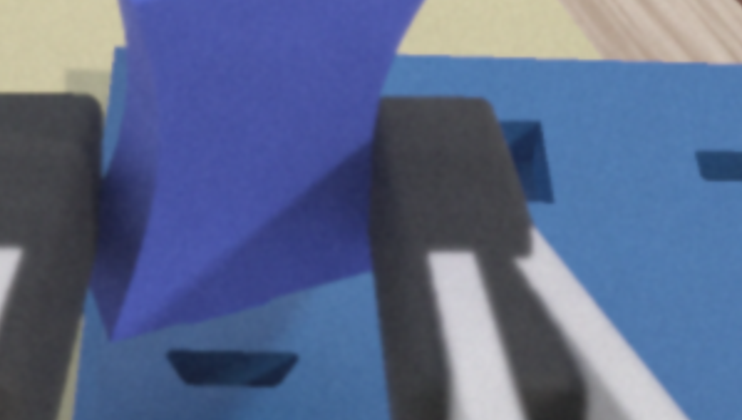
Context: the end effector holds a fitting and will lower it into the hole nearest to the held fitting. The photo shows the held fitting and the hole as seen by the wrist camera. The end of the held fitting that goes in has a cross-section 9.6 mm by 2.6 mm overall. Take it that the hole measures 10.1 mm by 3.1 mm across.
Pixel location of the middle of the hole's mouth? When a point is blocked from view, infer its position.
(232, 368)

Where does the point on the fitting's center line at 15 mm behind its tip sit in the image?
(242, 165)

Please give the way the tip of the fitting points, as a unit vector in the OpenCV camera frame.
[-0.11, 0.78, 0.62]

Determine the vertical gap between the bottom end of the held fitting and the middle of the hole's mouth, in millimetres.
6.6

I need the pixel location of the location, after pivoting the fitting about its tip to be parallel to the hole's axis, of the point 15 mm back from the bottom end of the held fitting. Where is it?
(228, 165)

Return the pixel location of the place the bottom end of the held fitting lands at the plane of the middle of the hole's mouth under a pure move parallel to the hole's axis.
(221, 353)

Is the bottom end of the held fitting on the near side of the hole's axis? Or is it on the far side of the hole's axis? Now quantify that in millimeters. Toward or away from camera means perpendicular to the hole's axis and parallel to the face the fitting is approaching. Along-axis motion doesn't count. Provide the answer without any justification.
1.2 mm to the far side

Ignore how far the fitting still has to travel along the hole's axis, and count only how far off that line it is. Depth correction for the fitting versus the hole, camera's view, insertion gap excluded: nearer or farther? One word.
nearer

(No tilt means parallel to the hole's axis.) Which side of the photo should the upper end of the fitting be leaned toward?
The left.

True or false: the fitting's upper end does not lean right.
false

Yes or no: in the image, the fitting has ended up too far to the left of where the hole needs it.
Yes

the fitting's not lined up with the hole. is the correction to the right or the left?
to the right

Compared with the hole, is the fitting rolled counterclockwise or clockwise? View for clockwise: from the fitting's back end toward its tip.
counterclockwise

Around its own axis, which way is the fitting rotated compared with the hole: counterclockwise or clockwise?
counterclockwise
